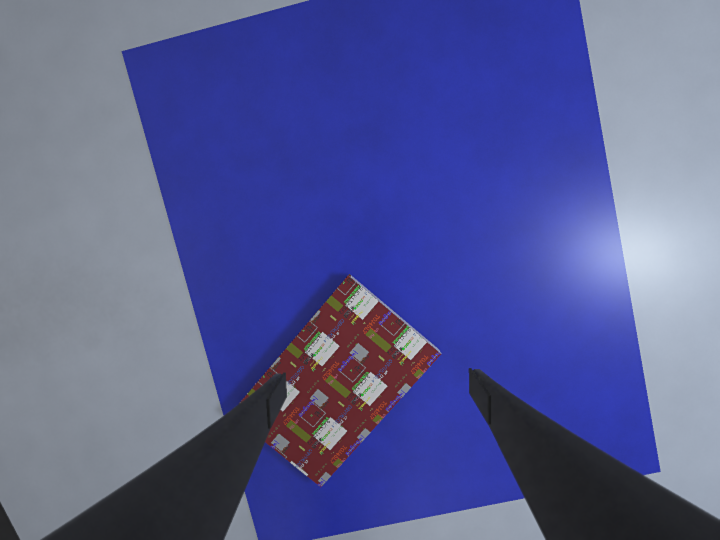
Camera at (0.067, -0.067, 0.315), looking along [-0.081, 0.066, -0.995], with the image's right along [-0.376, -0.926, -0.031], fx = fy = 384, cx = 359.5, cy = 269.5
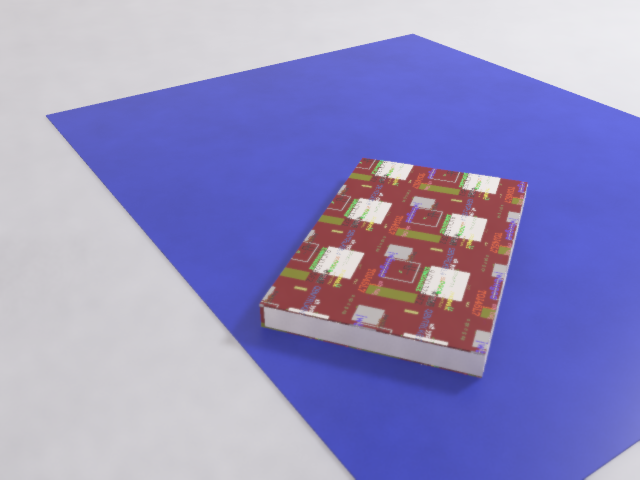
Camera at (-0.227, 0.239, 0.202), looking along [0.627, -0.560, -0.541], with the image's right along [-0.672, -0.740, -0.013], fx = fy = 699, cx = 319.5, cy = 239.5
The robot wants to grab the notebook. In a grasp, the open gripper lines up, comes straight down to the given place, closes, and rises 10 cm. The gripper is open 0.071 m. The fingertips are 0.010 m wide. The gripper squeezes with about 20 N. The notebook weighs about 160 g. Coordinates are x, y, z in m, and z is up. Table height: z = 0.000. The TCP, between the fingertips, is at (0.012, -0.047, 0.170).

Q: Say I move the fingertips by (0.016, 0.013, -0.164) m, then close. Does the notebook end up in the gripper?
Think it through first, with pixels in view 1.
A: Open fingertips: (308, 293) and (395, 290)
Their height above the table: 0.006 m
Way in: clear.
The fingers overlap it by 0.007 m from their tips.
They meet a corner or a slope.
That's too steep for friction to hold.
Answer: No.
